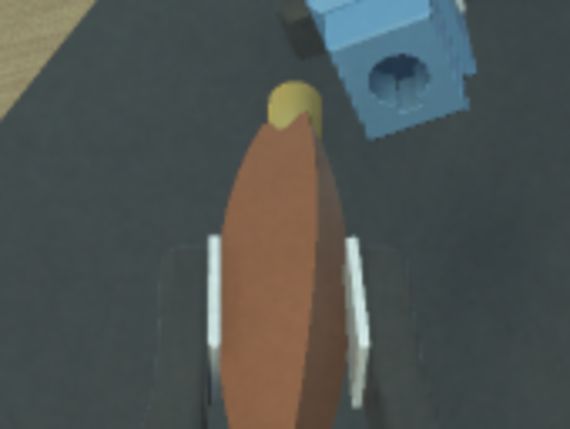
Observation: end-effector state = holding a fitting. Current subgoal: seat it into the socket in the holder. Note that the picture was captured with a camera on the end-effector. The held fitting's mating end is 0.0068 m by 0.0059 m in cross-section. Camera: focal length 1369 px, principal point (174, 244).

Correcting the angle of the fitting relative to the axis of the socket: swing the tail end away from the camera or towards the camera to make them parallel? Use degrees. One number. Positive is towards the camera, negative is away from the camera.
-1

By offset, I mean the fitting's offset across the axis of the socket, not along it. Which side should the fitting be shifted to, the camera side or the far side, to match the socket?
The camera side, 1 mm.

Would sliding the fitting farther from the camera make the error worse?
Yes

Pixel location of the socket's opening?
(399, 80)

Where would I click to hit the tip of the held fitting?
(295, 102)

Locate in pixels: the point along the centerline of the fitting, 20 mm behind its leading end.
(288, 212)

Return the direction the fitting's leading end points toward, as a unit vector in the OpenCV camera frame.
[0.10, -0.64, 0.76]

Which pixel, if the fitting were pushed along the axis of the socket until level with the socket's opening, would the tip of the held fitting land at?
(295, 99)

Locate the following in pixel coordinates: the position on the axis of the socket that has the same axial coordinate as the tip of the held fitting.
(399, 83)

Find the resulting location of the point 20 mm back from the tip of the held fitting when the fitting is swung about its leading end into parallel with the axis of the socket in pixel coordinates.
(299, 214)
